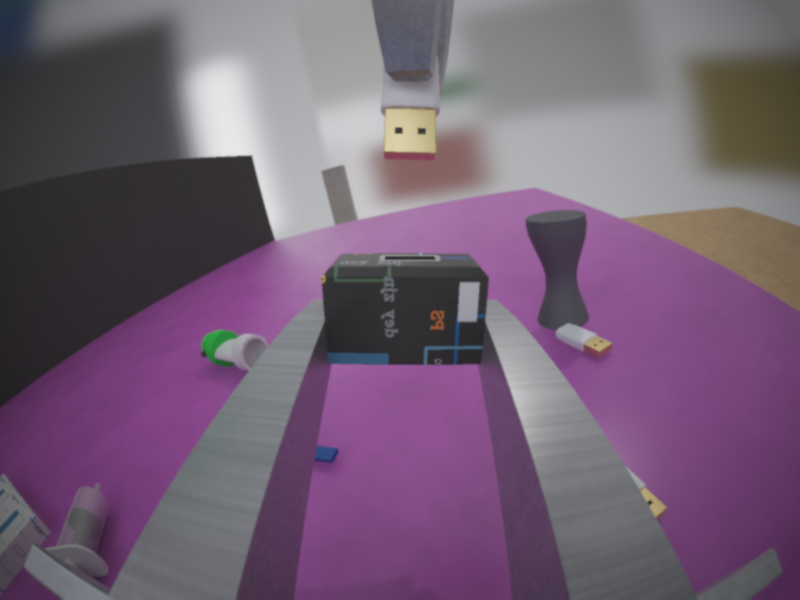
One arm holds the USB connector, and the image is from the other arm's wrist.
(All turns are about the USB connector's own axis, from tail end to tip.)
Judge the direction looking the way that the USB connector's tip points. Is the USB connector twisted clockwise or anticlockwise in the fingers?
Anticlockwise

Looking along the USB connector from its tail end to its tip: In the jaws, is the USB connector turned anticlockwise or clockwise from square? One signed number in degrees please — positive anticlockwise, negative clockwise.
14.0
